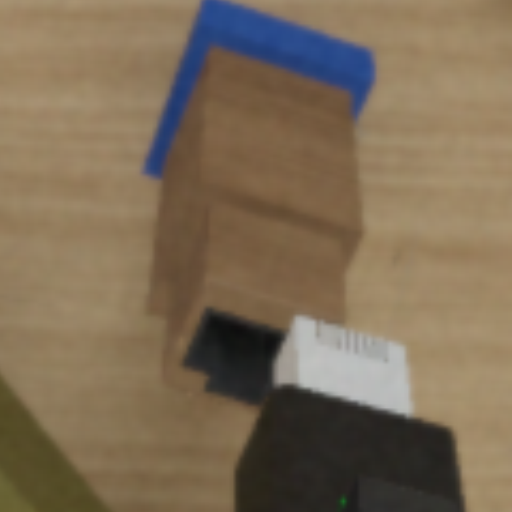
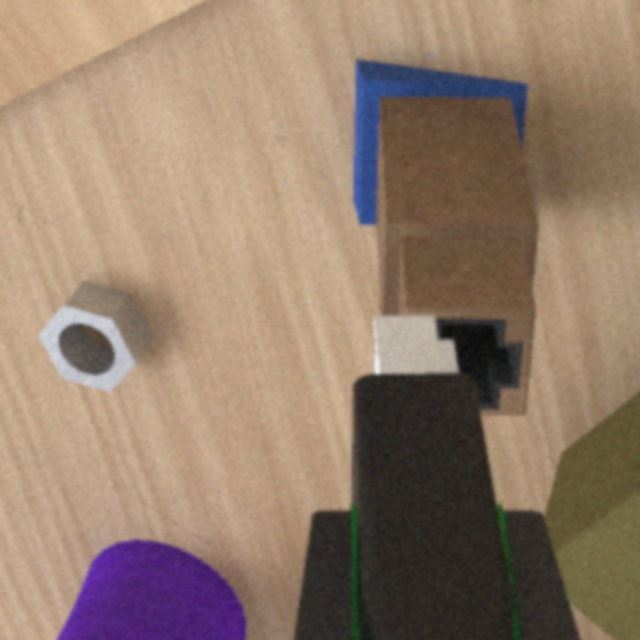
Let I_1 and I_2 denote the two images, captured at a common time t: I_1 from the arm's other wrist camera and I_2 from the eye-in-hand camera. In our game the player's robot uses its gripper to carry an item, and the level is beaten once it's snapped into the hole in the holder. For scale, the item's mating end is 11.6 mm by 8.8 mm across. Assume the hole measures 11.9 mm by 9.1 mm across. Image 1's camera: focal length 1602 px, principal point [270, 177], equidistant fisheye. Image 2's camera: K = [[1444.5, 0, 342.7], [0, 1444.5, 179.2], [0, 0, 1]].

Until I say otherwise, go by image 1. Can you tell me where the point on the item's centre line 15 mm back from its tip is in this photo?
[345, 450]
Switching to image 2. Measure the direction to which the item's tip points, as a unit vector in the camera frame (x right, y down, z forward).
[-0.03, -0.48, 0.88]
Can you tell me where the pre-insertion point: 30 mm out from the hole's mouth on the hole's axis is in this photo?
[489, 542]
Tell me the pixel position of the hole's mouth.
[467, 364]
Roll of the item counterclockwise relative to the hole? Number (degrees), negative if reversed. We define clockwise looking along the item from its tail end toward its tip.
+1
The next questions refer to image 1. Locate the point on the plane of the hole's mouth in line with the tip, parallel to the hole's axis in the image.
[336, 312]
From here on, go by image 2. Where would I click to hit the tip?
[403, 357]
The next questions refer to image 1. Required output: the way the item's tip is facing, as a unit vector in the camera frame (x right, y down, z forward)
[0.00, -0.51, 0.86]
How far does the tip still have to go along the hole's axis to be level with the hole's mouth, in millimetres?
7.5 mm
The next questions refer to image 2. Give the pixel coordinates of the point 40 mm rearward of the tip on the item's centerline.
[431, 622]
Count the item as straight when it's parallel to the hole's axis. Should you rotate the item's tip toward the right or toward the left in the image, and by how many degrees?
Toward the right, 2°
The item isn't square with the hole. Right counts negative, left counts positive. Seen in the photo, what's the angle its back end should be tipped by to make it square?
2°
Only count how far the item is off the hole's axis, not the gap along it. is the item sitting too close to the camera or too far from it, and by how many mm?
too close to the camera, 7.4 mm
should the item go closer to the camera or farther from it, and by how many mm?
farther from the camera, 7.4 mm
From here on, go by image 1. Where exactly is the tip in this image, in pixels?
[338, 354]
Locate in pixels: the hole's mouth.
[252, 354]
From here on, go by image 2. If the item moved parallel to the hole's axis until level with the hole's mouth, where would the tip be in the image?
[401, 319]
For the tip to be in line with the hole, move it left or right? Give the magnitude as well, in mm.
Right, 7.4 mm
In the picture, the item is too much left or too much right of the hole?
Too much left
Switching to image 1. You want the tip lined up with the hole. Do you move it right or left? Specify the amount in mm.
Left, 9.1 mm
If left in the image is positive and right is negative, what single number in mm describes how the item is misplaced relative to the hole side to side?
-9.1 mm
